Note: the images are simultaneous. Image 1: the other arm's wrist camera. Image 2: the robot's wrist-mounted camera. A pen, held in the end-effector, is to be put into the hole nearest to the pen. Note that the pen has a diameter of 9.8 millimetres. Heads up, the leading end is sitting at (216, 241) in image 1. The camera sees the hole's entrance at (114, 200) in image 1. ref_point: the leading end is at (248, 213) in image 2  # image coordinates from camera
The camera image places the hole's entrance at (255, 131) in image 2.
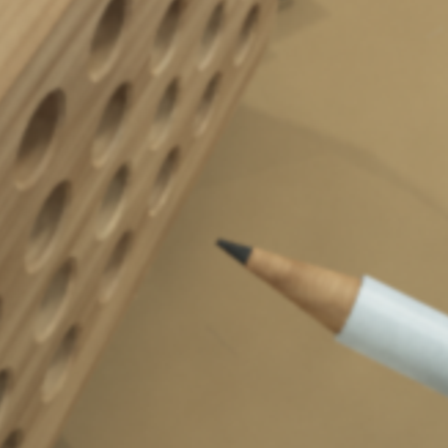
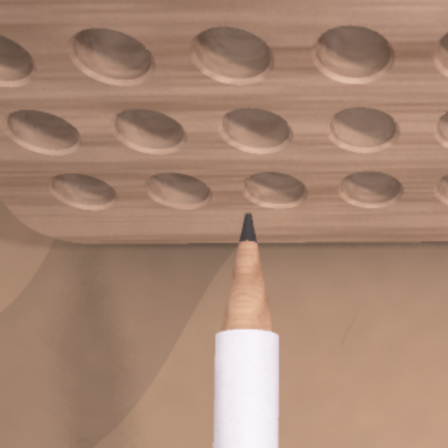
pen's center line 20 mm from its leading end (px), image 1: (347, 306)
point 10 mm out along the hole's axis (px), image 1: (177, 225)
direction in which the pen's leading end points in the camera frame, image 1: [-0.89, -0.42, 0.16]
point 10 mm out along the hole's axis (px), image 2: (251, 182)
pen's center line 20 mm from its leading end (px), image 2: (247, 335)
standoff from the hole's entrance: 16.0 mm
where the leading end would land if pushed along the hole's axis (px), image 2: (255, 131)
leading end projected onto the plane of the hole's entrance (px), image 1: (114, 200)
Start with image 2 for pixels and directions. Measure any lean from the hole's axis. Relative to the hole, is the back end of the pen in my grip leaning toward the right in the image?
Yes
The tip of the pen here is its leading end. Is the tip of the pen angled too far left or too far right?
Too far left
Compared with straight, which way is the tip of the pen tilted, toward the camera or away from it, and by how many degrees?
Toward the camera, 10.8°
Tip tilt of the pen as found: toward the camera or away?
As found, the tip is tilted 10.8° toward the camera.
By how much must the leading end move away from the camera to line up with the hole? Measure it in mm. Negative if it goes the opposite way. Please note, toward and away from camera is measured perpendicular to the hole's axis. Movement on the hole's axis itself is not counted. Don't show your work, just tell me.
0.0
